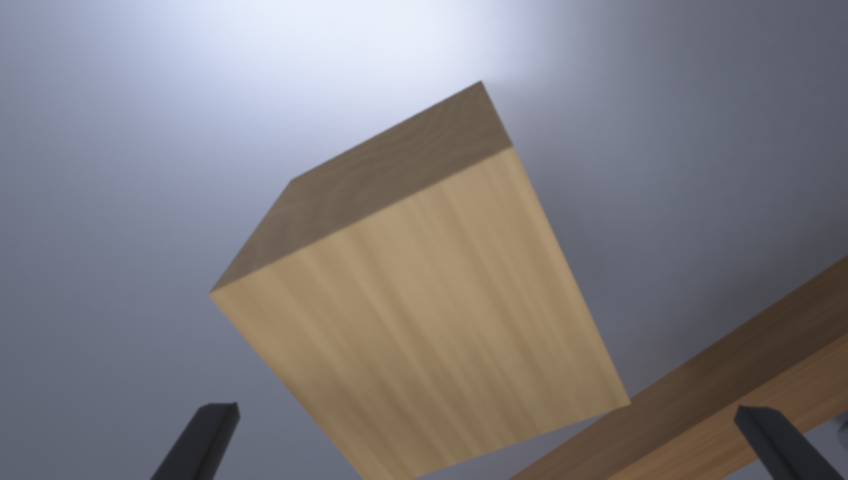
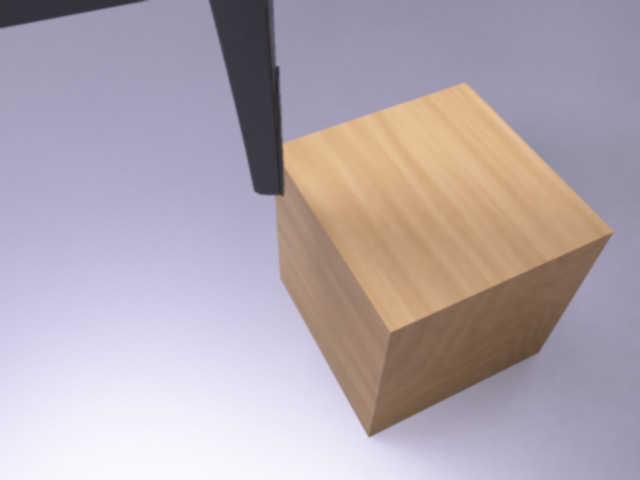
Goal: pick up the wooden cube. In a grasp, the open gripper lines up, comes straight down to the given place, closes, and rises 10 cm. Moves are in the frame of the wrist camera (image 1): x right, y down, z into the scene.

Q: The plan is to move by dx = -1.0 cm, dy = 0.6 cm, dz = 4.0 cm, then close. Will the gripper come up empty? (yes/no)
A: yes
